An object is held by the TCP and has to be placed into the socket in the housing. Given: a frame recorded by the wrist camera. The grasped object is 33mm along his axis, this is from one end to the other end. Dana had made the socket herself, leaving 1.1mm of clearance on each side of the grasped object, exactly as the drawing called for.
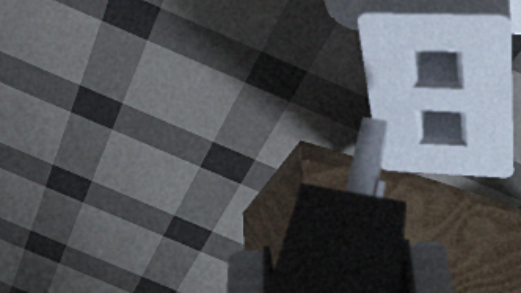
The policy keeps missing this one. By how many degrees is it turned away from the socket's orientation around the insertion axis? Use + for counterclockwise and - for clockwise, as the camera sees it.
-6°

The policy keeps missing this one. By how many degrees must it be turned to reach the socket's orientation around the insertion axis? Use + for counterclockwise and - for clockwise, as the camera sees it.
6°

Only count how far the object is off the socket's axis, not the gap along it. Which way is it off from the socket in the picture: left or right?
Left

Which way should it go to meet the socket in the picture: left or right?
Right

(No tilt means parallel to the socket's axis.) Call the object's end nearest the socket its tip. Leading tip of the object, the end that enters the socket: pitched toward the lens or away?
Away

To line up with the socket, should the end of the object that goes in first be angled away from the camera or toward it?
toward

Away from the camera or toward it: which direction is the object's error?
Away from the camera.

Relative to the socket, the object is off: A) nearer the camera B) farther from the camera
B

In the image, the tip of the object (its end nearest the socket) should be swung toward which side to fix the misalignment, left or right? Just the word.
left

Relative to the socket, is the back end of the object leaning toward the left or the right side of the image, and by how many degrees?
Toward the left side, 3 degrees
